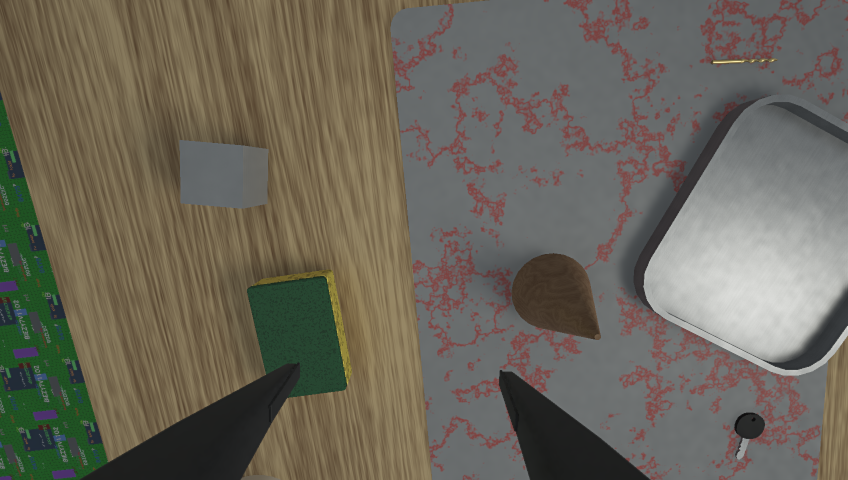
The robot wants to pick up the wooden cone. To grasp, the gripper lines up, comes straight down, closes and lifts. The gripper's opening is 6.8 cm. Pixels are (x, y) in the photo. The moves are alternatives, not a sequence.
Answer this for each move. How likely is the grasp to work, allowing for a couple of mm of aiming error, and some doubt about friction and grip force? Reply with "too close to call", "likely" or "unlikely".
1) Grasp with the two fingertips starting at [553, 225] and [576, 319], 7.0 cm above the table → unlikely
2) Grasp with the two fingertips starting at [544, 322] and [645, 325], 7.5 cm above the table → likely
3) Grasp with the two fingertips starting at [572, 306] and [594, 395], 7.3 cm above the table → too close to call
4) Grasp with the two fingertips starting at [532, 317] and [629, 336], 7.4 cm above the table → likely
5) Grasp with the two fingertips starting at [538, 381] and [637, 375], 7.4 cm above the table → unlikely
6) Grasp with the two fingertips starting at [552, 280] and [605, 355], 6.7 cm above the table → likely
